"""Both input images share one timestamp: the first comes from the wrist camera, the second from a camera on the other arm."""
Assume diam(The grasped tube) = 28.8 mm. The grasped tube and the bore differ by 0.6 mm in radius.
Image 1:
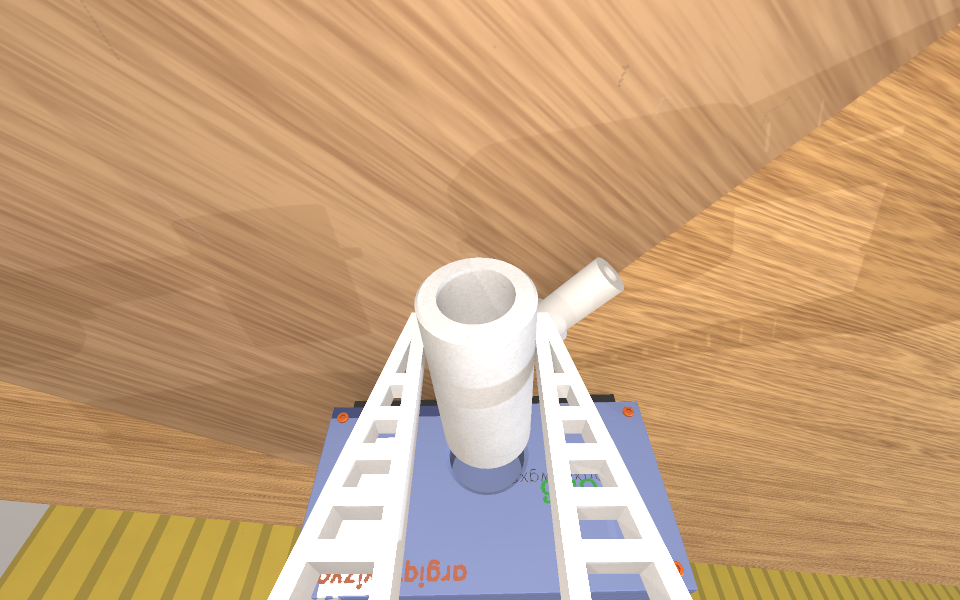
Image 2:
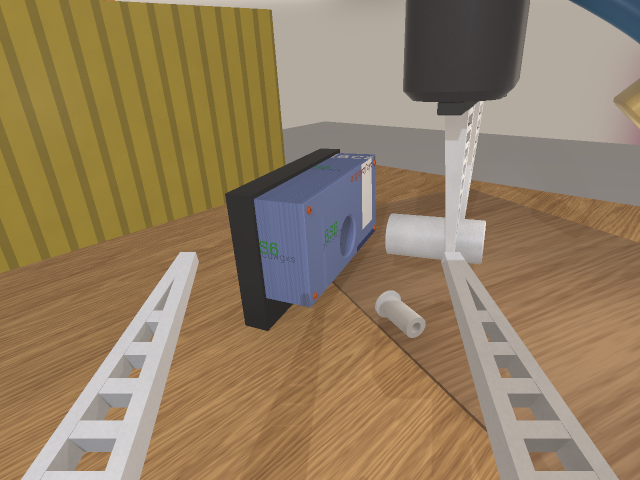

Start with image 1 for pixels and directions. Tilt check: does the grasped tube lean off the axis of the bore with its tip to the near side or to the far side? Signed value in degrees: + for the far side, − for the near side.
0
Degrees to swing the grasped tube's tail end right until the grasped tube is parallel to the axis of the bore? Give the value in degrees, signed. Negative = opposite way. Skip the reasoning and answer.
2
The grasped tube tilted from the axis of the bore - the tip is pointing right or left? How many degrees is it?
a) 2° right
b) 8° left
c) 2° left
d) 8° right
a
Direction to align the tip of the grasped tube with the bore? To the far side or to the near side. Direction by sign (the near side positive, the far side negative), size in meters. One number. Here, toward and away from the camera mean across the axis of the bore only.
-0.006
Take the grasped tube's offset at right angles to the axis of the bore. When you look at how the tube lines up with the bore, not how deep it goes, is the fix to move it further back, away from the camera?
Yes
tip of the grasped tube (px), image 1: [487, 426]
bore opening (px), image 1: [486, 452]
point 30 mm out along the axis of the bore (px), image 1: [486, 413]
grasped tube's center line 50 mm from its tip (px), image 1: [478, 328]
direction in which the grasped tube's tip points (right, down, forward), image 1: [0.06, 0.71, 0.70]
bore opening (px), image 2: [348, 236]
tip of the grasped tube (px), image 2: [390, 233]
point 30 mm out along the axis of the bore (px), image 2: [387, 241]
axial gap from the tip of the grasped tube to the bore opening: 0.032 m
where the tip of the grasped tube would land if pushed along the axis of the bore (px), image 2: [348, 228]
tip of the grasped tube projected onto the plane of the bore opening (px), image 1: [487, 467]
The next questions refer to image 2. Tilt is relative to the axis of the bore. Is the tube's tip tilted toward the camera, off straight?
Yes.
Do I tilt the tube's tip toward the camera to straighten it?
No.
